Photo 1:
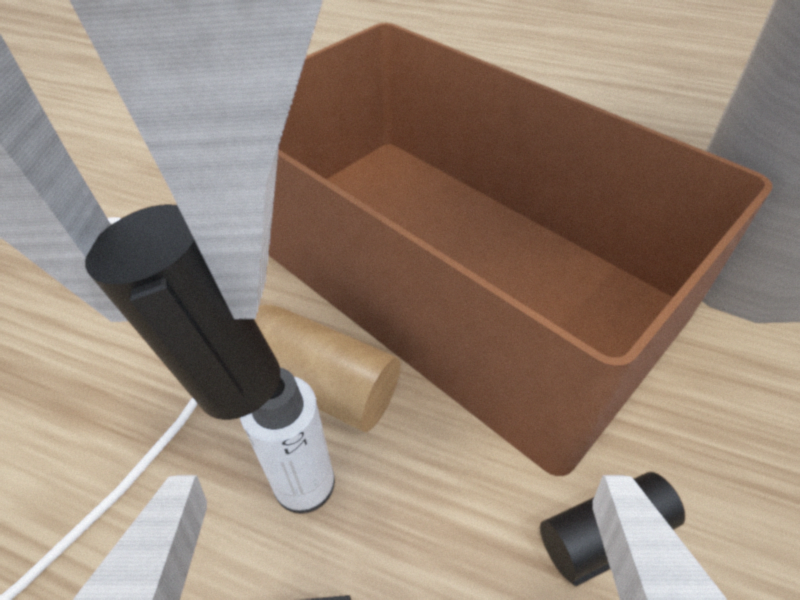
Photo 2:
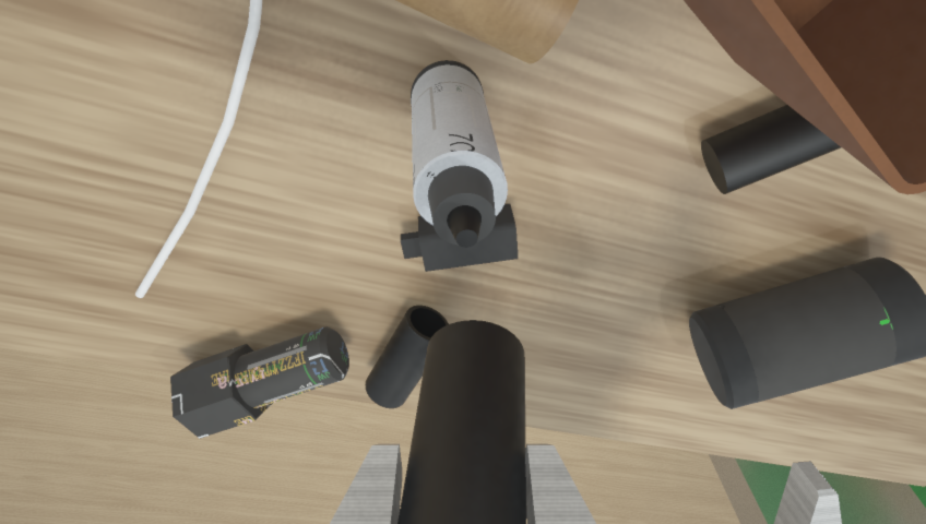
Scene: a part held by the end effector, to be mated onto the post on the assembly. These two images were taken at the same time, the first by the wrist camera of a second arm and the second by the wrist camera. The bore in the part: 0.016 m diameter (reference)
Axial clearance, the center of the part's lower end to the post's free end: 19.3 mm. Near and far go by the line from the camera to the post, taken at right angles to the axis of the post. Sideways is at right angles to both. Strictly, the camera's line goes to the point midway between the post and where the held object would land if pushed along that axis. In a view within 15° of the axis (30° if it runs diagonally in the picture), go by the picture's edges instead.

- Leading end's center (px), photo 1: [239, 382]
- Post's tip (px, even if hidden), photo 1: [266, 373]
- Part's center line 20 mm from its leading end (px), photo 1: [202, 328]
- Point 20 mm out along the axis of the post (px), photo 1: [251, 329]
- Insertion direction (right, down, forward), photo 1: [0.01, 0.65, 0.76]
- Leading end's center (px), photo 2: [475, 354]
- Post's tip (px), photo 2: [466, 238]
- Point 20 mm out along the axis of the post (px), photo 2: [475, 303]
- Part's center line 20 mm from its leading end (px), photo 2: [469, 439]
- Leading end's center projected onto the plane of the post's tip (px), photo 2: [467, 290]
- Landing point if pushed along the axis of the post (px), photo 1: [256, 422]
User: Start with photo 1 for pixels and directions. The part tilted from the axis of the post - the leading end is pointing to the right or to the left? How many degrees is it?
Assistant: 8° right
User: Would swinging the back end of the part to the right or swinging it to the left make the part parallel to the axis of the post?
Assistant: Right
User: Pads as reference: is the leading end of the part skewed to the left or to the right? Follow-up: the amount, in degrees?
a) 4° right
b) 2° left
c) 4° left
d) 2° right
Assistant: a
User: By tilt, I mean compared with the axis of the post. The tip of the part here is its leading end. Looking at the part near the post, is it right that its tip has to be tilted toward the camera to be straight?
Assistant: No
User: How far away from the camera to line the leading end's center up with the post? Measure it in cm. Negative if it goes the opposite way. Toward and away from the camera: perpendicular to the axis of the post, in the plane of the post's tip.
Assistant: 1.31
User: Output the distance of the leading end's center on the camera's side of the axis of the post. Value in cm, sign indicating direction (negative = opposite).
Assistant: 1.31
